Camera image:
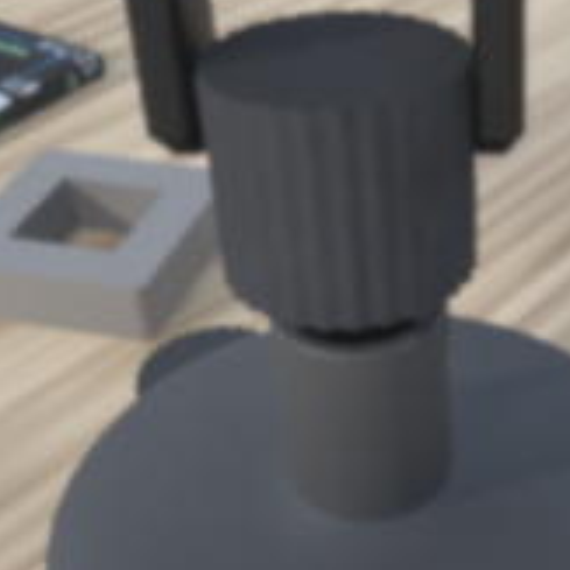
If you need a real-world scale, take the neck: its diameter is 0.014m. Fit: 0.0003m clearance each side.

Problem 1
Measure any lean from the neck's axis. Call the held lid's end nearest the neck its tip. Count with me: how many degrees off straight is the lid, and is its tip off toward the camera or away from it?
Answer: 5 degrees, toward the camera.
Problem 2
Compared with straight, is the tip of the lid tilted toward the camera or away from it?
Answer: The tip is tilted 5° toward the camera.
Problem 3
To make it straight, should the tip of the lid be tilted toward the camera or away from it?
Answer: The tip should be tilted 5° away from the camera.
